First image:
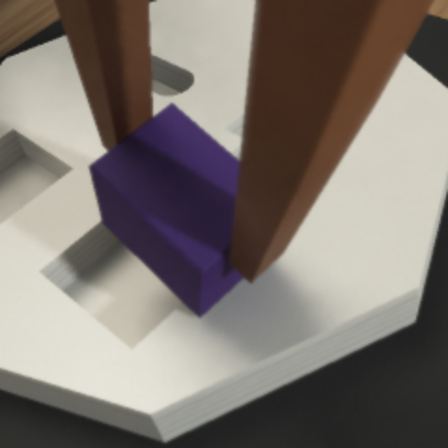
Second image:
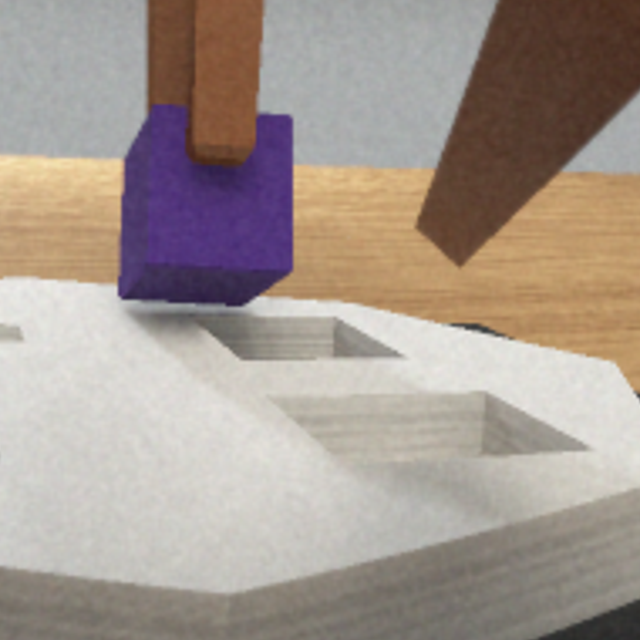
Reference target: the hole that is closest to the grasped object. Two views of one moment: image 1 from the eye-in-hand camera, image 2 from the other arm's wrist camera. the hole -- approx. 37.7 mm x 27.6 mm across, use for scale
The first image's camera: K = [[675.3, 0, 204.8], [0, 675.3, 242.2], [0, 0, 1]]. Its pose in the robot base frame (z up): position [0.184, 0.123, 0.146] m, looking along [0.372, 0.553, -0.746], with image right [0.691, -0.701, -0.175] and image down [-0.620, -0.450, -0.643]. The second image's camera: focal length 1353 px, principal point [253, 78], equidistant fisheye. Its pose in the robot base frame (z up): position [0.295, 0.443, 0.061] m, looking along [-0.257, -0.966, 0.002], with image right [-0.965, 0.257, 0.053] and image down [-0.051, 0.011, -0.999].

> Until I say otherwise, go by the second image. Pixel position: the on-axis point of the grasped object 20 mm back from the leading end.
[202, 176]

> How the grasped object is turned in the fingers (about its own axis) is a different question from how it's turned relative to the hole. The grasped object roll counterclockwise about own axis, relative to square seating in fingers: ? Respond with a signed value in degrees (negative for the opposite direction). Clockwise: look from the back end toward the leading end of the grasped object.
0

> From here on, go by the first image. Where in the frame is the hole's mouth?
[124, 272]

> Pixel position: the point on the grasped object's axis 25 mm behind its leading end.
[186, 187]

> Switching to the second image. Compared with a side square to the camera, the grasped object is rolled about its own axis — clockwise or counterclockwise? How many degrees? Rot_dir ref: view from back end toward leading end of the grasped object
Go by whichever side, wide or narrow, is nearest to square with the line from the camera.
counterclockwise, 11°

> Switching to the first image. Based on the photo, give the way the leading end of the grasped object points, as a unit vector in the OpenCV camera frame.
[-0.03, 0.43, 0.90]

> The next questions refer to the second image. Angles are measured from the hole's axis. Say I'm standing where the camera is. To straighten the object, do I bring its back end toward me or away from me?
Toward

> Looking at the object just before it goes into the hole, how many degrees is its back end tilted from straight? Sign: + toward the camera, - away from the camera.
-19°

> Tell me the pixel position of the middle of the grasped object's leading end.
[200, 288]

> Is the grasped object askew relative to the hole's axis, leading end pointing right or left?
right

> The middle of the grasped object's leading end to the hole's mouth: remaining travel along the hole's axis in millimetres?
6.4 mm

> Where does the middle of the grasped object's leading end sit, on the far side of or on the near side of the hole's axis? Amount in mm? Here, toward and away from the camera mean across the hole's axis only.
far side, 6.2 mm

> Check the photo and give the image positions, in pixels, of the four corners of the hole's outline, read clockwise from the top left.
[188, 315], [335, 316], [409, 358], [241, 359]

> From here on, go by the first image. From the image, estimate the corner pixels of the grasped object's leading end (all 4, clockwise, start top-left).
[106, 224], [173, 169], [267, 254], [199, 316]

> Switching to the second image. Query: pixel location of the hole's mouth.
[292, 336]

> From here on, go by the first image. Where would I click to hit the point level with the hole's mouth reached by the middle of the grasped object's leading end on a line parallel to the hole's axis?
[191, 255]

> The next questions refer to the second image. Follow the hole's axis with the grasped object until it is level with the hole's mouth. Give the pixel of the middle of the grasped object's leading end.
[198, 324]

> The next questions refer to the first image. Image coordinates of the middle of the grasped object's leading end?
[186, 239]

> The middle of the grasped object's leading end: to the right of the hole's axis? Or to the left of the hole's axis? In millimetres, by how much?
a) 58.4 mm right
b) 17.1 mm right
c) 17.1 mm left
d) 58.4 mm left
b

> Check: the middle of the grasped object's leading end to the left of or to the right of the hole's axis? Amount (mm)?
right, 17.1 mm

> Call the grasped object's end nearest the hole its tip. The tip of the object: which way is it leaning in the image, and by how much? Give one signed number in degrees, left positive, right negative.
6°

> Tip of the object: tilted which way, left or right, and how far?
6° to the left
